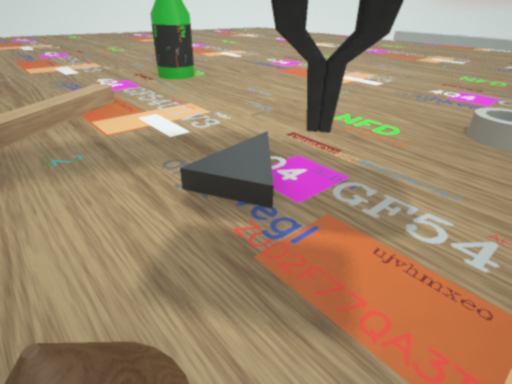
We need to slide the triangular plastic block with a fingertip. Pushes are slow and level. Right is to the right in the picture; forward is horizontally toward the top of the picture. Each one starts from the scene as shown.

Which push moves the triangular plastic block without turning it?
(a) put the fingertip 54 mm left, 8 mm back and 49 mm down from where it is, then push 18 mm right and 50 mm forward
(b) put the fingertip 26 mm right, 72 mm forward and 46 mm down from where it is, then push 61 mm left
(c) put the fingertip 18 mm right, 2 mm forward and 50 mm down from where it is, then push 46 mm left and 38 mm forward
(a)

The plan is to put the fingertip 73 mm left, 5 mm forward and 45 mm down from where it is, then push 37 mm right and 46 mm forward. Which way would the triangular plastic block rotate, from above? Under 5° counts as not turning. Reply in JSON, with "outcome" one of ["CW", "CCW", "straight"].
{"outcome": "straight"}

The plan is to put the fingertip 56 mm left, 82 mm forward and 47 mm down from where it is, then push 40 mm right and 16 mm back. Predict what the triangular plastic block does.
It slides, and turns clockwise by about 40° (seen from above).

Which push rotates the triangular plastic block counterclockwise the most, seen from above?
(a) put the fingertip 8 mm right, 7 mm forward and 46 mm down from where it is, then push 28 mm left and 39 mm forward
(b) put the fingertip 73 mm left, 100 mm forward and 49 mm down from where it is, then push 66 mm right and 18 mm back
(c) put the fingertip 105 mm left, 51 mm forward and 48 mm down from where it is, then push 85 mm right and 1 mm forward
(c)

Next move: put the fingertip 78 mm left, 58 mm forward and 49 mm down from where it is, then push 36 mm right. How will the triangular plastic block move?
It slides, and turns counterclockwise by about 20° (seen from above).
